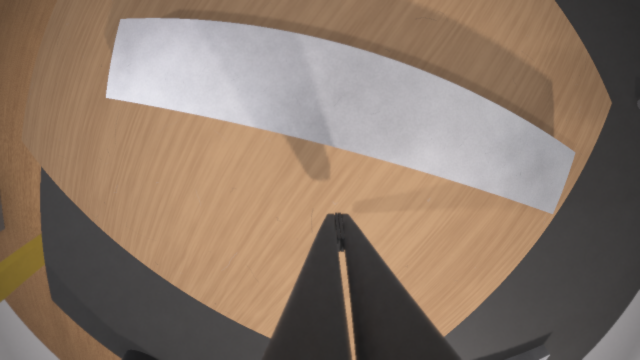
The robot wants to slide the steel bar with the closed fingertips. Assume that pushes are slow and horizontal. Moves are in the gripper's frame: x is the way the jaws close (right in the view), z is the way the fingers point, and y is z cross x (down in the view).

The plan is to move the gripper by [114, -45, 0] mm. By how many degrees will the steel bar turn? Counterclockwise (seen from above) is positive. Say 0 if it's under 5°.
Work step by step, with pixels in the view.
The push goes from [337, 218] to [534, 140].
In the view, it goes mostly right.
The center of mass is at [371, 105].
The push's line passes below the center of mass.
Pushing right, below the center of mass, turns it counterclockwise.
Answer: 14
